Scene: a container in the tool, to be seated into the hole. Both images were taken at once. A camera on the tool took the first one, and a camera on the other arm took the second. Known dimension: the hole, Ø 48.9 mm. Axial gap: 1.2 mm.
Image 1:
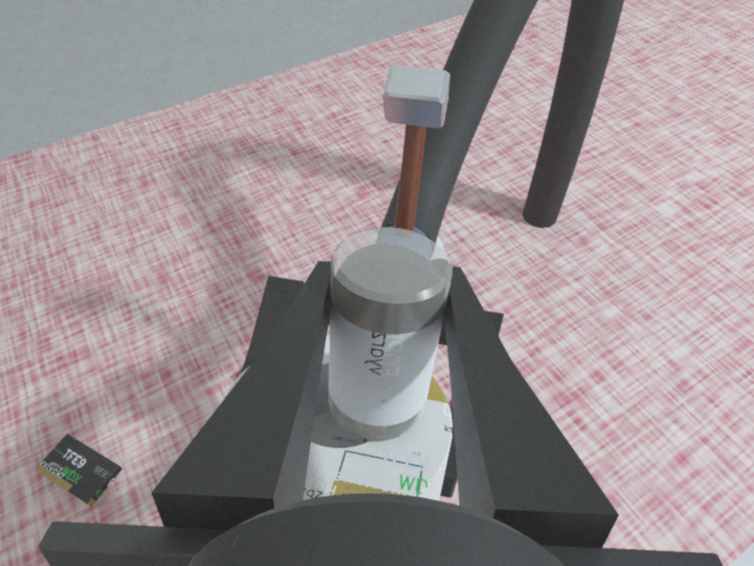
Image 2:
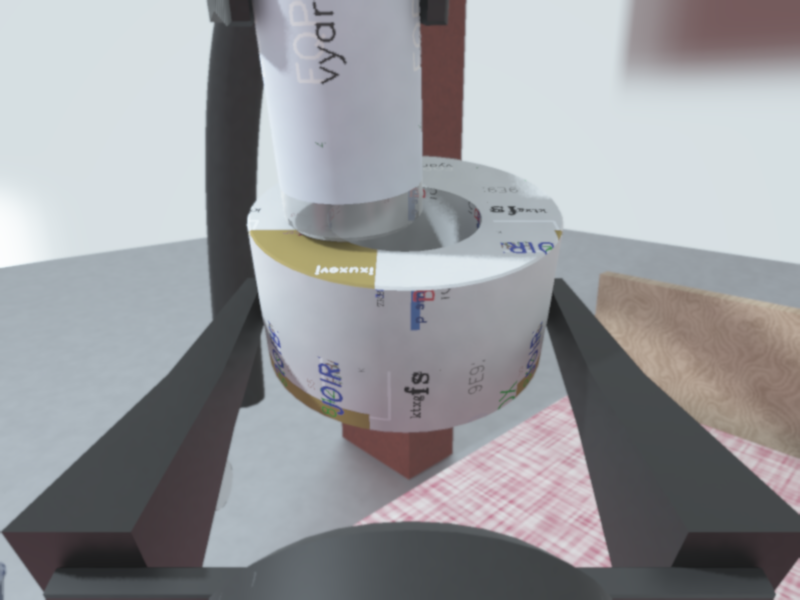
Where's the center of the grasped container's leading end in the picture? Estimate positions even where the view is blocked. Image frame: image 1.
x=376, y=401

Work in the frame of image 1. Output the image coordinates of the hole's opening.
x=340, y=401

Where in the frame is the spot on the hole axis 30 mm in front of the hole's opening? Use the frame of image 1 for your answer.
x=341, y=352

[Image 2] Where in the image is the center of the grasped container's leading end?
x=354, y=215

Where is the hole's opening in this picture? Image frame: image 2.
x=404, y=215

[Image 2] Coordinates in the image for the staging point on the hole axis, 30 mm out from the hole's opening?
x=404, y=118

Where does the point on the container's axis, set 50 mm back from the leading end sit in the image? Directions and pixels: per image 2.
x=339, y=38

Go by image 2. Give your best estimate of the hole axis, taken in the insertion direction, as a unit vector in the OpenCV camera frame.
[0.00, 0.84, 0.55]

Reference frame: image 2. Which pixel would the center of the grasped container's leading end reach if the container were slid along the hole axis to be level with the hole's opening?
x=354, y=218

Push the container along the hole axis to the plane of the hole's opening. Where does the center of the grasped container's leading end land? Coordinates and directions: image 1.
x=376, y=402

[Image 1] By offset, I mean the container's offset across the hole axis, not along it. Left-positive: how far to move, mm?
16 mm

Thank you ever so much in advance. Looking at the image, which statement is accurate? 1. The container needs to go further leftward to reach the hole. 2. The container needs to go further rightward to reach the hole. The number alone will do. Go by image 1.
1

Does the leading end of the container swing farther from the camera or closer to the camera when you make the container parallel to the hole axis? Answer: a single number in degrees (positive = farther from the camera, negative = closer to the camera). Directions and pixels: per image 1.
-3

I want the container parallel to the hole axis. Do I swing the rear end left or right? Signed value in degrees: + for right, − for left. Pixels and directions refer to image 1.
-1

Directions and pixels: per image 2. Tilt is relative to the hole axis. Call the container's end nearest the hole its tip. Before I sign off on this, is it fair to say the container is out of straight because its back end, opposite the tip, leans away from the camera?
Yes
